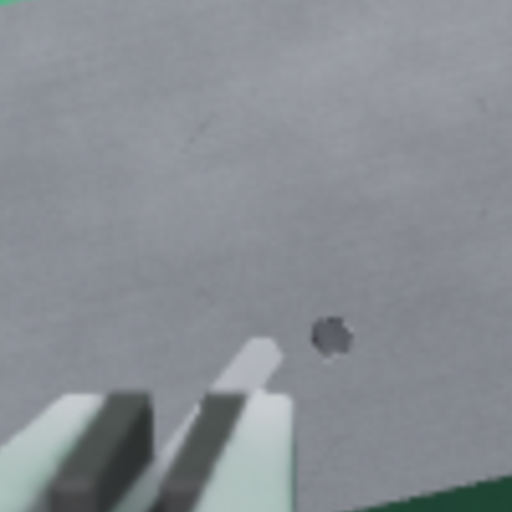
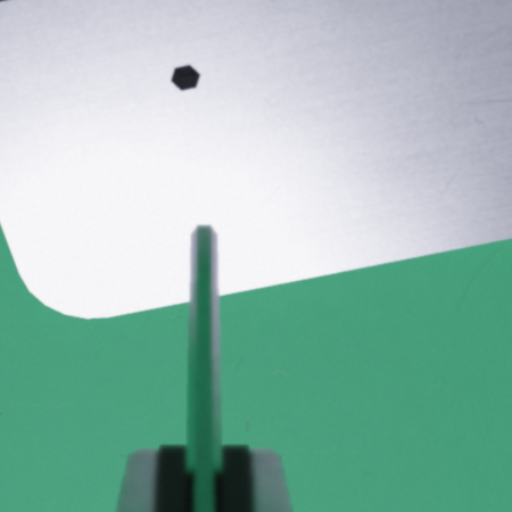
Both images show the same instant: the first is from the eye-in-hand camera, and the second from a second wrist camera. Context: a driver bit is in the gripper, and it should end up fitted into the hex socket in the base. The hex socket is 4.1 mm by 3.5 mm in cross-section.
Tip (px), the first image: (262, 356)
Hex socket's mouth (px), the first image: (331, 338)
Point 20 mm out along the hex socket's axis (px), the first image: (309, 378)
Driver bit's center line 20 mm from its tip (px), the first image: (225, 406)
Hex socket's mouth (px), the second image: (185, 77)
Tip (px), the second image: (204, 233)
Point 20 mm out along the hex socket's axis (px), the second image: (184, 152)
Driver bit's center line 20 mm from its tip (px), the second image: (204, 343)
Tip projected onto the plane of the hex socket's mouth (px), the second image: (203, 103)
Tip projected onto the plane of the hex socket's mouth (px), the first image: (304, 296)
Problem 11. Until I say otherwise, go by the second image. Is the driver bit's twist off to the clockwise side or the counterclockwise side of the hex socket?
clockwise
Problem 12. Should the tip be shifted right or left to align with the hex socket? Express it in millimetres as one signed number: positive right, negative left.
-2.4
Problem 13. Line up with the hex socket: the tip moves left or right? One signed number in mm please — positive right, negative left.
-2.4
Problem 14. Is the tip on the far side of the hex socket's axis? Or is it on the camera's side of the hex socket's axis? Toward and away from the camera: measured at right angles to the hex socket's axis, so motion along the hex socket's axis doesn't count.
Far side
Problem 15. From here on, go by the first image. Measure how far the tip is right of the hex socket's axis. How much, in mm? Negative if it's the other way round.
-2.4
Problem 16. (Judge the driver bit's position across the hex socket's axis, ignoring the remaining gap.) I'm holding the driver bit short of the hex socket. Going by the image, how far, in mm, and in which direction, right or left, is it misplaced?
2.4 mm, left
